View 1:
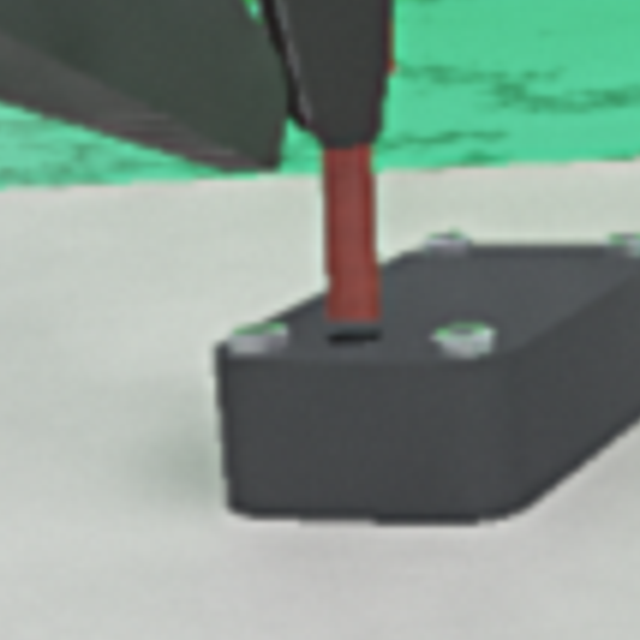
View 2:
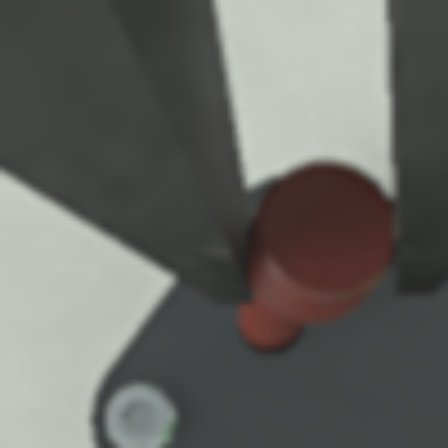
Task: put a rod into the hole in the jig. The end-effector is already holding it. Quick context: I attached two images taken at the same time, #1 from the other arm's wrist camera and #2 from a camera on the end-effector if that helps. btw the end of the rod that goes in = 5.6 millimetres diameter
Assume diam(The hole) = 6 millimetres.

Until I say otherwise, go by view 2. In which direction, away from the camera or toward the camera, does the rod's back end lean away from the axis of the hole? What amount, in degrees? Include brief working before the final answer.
Lower end at [269, 317]
30 mm back along its center line: [319, 241]
If it were straight, that would be at [243, 214]
The difference has a component of 43.2 px toward the camera
At about 12.65 px/mm, that's 43.2 / 12.65 = 3.4 mm
Its back end leans asin(3.4 / 30) = 7° that way, so its lower end points away from the camera
=> toward, 7°
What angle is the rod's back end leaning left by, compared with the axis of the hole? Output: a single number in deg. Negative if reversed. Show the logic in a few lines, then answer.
Lower end at [269, 317]
30 mm back along its center line: [319, 241]
If it were straight, that would be at [243, 214]
The difference has a component of 67.2 px right
At about 13.29 px/mm, that's 67.2 / 13.29 = 5.1 mm
Its back end leans asin(5.1 / 30) = 10° that way, so its lower end points left
=> -10
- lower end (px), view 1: [353, 319]
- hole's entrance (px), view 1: [354, 337]
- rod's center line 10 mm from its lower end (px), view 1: [349, 223]
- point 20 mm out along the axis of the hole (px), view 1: [339, 147]
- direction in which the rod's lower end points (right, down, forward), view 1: [0.05, 1.00, -0.06]
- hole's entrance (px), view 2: [271, 322]
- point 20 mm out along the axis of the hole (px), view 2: [255, 259]
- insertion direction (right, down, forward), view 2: [0.07, 0.28, 0.96]
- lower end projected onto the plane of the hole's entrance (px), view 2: [271, 322]
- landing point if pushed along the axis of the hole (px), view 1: [354, 337]
